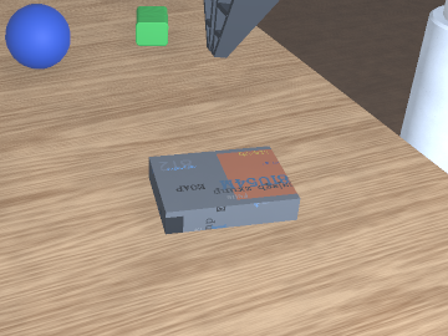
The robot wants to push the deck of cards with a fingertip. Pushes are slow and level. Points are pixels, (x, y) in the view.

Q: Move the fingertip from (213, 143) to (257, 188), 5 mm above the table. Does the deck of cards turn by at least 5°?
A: Yes
